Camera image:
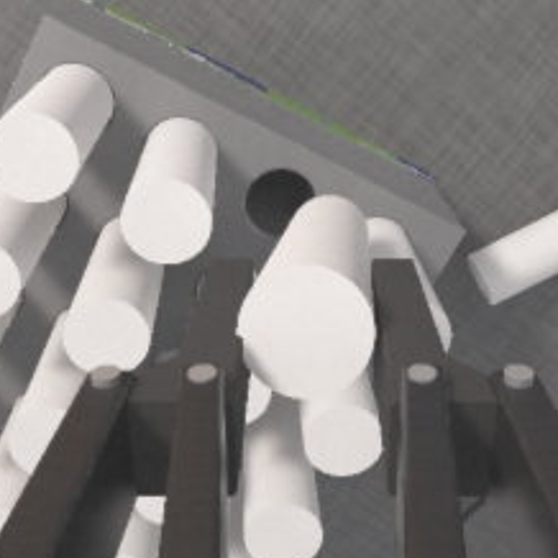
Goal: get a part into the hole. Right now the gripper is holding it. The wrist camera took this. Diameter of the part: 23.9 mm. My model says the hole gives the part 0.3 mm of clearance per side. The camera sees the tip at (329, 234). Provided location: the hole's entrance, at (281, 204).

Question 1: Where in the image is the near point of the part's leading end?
(323, 199)

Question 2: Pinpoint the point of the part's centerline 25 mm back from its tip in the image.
(326, 246)

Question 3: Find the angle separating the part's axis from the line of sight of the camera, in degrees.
8

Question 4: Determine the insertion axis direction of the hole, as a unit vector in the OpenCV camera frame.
[-0.08, -0.35, 0.93]

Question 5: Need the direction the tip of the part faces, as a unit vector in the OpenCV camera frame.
[0.05, -0.15, 0.99]

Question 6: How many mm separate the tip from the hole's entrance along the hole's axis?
Hard to tell at this size: about 23 to 56 mm. A closer look would settle it.

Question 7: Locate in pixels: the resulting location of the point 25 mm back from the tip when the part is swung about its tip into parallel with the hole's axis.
(337, 264)

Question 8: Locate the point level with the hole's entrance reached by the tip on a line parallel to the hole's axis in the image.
(319, 197)

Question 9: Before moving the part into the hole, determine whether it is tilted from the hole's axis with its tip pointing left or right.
right

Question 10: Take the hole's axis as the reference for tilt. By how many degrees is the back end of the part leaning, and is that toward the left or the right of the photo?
5°, toward the left.

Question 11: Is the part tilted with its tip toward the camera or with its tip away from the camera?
It's tilted 13° with its tip away from the camera.
